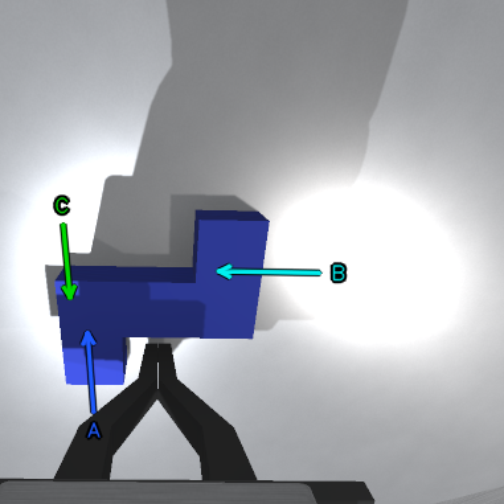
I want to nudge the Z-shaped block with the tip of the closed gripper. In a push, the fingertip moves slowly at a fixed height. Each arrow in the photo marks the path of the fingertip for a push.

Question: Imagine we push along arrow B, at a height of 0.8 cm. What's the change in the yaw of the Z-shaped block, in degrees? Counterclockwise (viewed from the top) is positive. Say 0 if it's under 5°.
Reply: 6

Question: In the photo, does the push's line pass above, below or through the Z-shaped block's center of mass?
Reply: Above it

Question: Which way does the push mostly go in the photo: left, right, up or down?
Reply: left

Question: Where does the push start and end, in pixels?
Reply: From [319, 272] to [219, 271]
